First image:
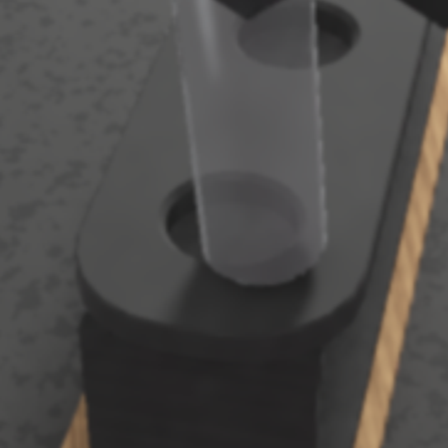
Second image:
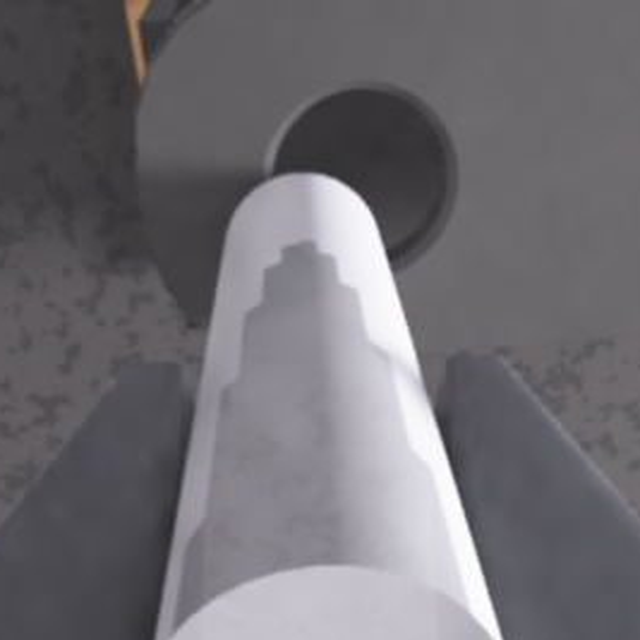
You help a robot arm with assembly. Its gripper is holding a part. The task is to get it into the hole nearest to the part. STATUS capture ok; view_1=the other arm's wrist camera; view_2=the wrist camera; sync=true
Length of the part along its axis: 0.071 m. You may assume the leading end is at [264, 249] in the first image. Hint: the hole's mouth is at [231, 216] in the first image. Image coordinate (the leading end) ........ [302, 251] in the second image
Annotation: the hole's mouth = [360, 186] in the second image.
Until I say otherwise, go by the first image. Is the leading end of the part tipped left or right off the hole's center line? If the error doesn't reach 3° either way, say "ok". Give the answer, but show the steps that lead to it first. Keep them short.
Leading end at [264, 249]
20 mm back along its center line: [253, 114]
If it were straight, that would be at [268, 116]
The difference has a component of 15.5 px left
At about 8.74 px/mm, that's 15.5 / 8.74 = 1.8 mm
Its tail end leans asin(1.8 / 20) = 5° that way, so its leading end points right
So: right
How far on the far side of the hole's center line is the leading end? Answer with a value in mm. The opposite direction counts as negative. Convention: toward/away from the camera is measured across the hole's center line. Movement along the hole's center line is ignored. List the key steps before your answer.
The first image: leading end at [264, 249], hole at [231, 216]
The second image: leading end at [302, 251], hole at [360, 186]
Let g be the gap along the axis, d the offset away from the first image's camera, and s the offset to the right in the first image
s ≈ 4.2 mm
In the first image it looks -4.0 mm out along the axis: 0.77 g + 0.64 d - 0.01 s = -4.0
In the second image it looks -6.9 mm across the axis (right is positive): 1.0 d + 0.04 s = -6.9
Solving: g = 0.7 mm, d = -7.1 mm
So: -7.1
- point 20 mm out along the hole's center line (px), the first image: [232, 85]
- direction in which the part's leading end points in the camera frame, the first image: [0.13, 0.71, 0.69]
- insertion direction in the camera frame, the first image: [0.04, 0.70, 0.71]
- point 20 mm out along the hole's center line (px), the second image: [376, 263]
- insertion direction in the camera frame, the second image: [-0.03, -0.61, 0.79]
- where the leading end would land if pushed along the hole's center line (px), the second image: [302, 248]
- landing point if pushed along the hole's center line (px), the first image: [264, 253]
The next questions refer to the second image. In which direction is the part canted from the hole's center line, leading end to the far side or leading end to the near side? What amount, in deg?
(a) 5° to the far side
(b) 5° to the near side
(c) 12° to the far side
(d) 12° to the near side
a
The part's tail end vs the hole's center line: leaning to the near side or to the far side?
near side
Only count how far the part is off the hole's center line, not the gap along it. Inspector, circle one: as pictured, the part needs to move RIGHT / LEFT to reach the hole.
Right
